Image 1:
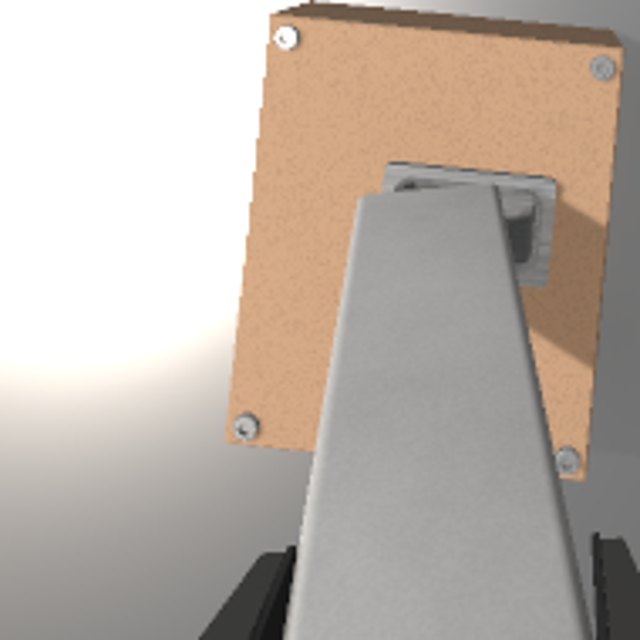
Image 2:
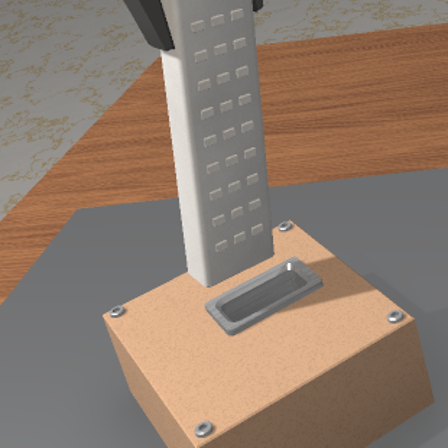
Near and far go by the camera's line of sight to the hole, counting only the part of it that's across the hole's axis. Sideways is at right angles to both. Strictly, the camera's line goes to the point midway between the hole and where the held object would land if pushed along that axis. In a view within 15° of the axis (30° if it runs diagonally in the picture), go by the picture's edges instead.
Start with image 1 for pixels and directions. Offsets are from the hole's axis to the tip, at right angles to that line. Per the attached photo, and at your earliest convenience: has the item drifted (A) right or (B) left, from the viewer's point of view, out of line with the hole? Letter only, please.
B
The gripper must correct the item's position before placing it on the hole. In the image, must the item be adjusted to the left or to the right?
To the right
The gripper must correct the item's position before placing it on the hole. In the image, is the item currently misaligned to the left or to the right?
To the left
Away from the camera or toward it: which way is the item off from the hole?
toward
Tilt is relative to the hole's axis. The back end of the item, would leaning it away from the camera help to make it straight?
No
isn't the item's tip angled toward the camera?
yes
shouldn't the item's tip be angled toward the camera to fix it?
no
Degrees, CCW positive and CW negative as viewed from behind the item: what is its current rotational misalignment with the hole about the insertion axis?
8°
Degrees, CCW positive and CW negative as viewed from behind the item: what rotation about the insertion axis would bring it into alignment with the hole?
-8°
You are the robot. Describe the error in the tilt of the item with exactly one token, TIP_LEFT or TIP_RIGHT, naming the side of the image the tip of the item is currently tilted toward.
TIP_LEFT
